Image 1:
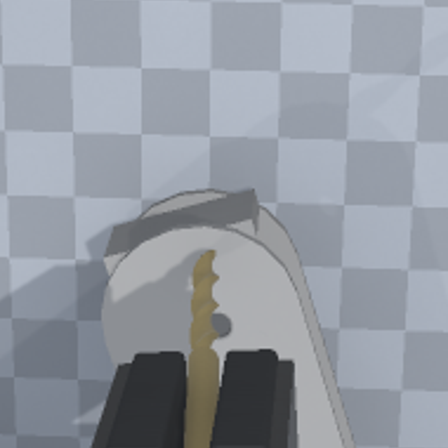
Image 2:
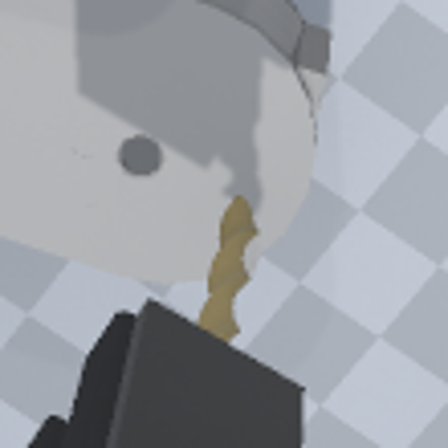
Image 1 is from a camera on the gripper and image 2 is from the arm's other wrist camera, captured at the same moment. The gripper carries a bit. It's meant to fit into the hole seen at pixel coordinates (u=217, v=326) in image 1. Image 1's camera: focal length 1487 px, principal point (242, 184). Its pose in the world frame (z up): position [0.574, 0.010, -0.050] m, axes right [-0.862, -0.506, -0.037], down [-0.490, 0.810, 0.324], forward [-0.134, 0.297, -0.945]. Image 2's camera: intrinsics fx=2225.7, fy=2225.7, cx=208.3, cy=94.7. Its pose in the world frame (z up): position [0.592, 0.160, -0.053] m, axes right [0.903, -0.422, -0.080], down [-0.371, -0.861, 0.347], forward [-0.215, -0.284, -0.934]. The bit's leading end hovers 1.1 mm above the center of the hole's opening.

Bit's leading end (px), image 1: (206, 259)
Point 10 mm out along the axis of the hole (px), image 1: (214, 355)
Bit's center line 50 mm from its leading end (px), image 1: (202, 420)
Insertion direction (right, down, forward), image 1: [0.04, -0.32, 0.95]
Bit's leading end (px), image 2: (243, 213)
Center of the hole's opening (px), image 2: (140, 157)
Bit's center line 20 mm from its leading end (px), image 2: (222, 310)
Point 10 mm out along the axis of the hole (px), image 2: (128, 197)
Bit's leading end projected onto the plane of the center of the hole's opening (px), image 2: (243, 208)
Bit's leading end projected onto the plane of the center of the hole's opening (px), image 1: (206, 256)

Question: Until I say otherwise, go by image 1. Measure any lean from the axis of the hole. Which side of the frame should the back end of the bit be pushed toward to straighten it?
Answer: Left

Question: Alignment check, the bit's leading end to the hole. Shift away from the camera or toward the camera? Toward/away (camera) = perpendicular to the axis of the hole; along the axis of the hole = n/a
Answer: Away

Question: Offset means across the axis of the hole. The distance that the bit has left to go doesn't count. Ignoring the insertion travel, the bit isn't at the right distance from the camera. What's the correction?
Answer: Move it farther from the camera.

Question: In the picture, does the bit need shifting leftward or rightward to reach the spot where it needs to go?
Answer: It needs shifting rightward.

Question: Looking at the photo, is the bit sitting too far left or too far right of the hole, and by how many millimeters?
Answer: Too far left, 3 mm
